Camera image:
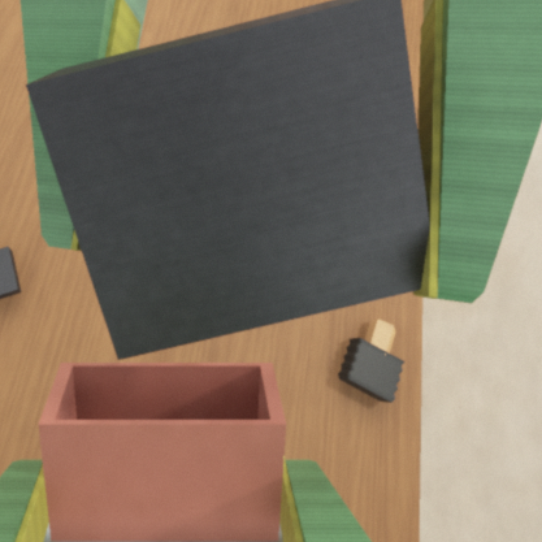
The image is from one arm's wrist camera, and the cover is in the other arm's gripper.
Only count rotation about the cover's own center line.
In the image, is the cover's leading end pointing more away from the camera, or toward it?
Away
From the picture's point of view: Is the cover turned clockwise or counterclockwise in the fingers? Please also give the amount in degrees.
Counterclockwise, 17°
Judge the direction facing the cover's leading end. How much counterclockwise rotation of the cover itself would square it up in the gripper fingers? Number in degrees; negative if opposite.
17
